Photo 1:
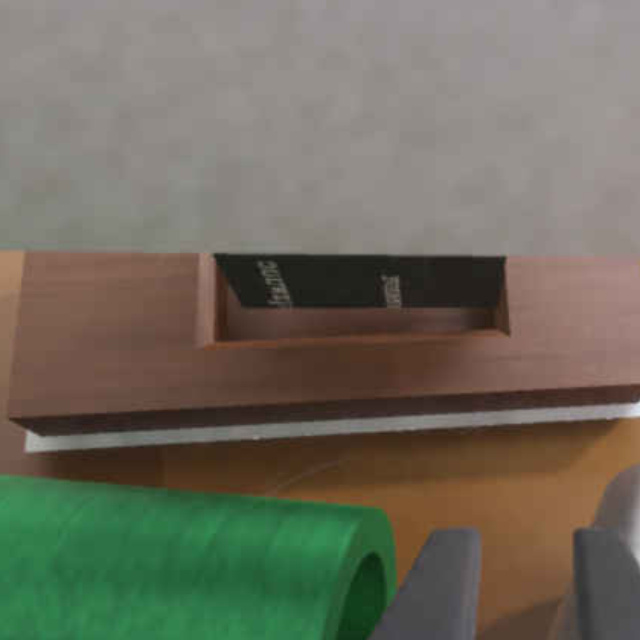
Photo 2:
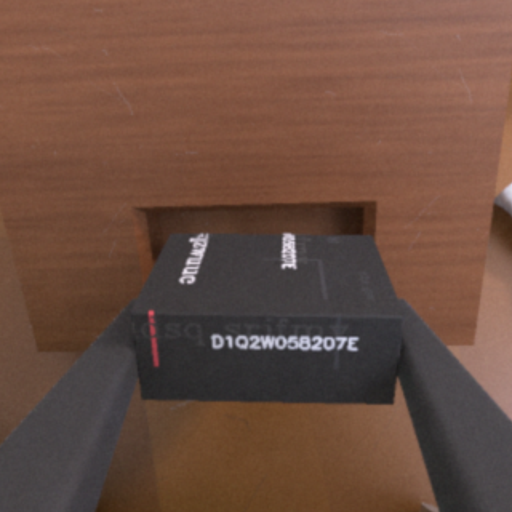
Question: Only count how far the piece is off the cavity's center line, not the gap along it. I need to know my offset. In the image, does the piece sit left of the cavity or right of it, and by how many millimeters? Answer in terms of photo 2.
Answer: Right of it, 3.1 mm
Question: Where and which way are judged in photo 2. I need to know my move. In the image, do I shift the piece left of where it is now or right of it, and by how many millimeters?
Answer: Left of it, 3.1 mm
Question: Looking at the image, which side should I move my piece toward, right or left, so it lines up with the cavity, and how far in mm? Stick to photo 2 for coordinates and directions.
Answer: Left, 3.1 mm
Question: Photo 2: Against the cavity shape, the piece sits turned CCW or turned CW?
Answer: CW
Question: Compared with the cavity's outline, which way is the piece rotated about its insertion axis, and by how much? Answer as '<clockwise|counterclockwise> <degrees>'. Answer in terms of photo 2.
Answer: clockwise 2
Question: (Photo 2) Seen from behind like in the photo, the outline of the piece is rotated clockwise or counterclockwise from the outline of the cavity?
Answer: clockwise
